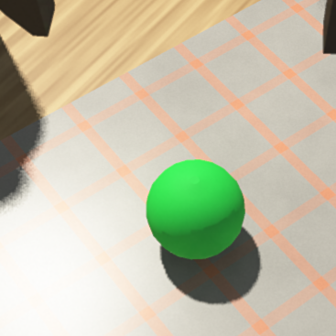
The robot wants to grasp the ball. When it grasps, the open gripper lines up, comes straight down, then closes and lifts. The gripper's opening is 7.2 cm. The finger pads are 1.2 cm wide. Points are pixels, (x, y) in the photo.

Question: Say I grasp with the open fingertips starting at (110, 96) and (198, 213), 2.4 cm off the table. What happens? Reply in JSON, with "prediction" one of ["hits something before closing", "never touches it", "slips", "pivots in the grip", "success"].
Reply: {"prediction": "hits something before closing"}
